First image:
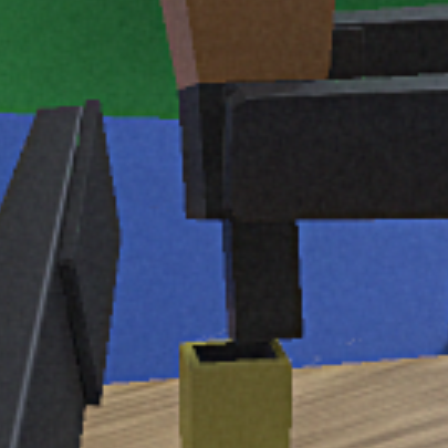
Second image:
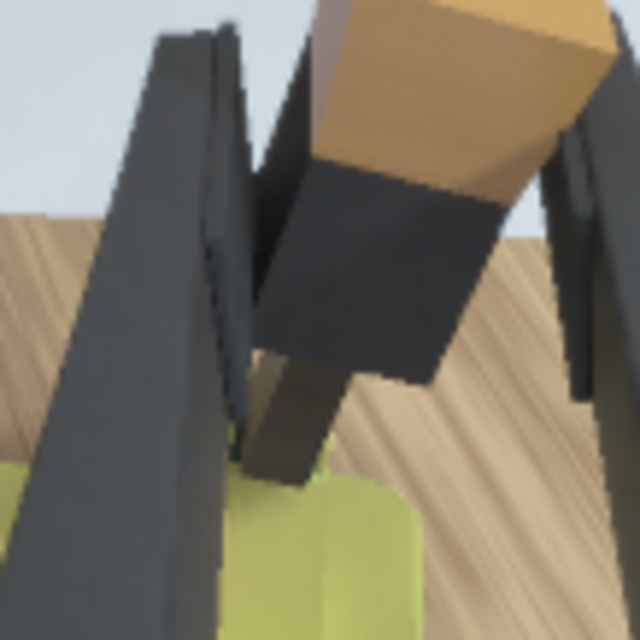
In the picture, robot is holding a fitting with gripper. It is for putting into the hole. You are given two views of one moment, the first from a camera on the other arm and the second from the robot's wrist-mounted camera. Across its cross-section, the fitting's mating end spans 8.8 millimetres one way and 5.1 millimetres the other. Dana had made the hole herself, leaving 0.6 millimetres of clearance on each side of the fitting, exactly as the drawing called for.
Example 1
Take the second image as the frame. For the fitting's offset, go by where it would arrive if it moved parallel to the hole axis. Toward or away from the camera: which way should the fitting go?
Away from the camera
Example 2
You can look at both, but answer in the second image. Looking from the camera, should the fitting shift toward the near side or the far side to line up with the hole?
Far side
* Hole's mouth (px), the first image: (234, 351)
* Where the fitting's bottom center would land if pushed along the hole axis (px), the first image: (265, 348)
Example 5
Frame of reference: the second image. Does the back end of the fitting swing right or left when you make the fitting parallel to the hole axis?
Left
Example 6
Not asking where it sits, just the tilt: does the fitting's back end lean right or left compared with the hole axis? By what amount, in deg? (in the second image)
Right, 16°
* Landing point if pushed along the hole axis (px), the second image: (272, 455)
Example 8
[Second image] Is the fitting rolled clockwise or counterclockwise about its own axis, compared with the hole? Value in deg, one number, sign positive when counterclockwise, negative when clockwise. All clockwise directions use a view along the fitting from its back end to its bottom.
2
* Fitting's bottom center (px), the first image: (265, 339)
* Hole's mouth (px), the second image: (273, 419)
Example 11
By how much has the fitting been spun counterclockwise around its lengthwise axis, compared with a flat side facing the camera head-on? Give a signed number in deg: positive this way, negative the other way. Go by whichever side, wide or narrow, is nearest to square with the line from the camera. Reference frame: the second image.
15
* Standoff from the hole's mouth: 1.2 mm
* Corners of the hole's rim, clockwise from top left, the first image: (191, 345), (267, 339), (277, 357), (199, 364)
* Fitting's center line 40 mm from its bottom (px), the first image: (248, 28)
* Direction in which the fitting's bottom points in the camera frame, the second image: [-0.35, 0.76, 0.55]
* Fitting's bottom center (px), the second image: (272, 444)
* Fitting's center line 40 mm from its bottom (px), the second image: (444, 24)
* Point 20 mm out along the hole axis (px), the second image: (278, 218)
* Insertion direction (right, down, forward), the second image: [-0.08, 0.80, 0.59]
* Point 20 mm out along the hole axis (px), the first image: (234, 202)
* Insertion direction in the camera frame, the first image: [-0.03, 0.95, 0.30]
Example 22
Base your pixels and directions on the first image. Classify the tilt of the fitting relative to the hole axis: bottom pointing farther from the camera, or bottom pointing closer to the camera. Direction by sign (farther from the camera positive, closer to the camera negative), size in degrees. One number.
-15
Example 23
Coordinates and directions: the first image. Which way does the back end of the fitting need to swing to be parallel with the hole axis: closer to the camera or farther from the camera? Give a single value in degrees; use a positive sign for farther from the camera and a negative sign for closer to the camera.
-15
